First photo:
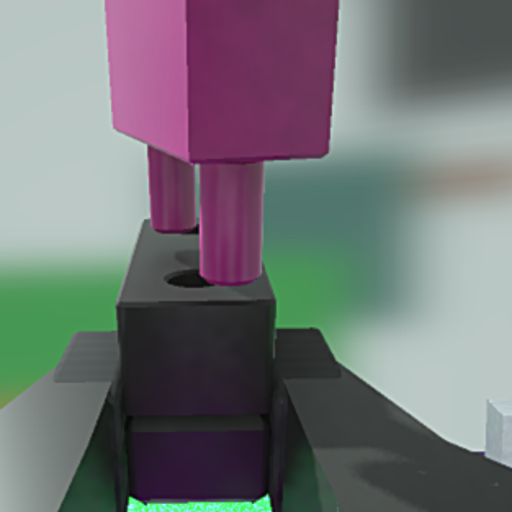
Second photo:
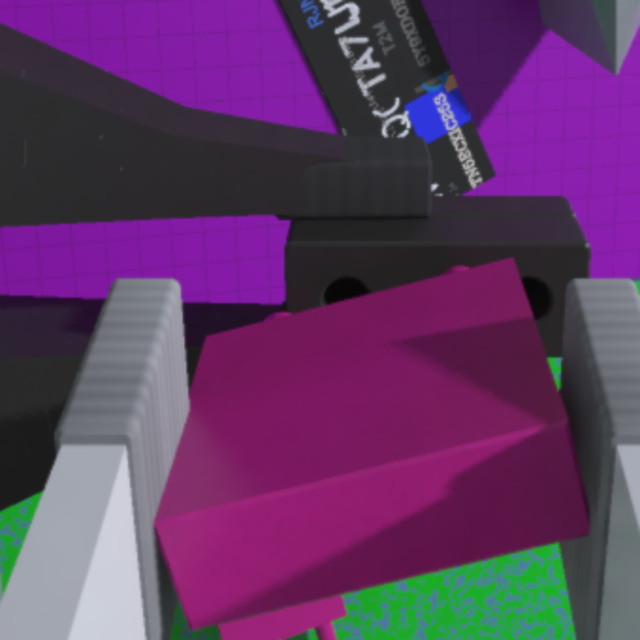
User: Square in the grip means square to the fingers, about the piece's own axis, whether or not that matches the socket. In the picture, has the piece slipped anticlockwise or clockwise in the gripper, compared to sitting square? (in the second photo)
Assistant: anticlockwise

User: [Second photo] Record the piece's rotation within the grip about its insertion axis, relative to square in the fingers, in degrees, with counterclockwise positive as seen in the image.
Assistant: +15°

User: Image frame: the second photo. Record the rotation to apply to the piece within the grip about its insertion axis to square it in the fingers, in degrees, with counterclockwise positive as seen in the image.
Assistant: -15°

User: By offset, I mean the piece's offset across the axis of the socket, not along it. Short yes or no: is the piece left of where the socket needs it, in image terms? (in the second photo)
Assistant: Yes

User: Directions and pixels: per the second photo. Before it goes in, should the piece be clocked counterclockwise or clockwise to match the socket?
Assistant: clockwise

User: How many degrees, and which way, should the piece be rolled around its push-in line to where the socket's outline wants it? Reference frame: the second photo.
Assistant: 15° clockwise.
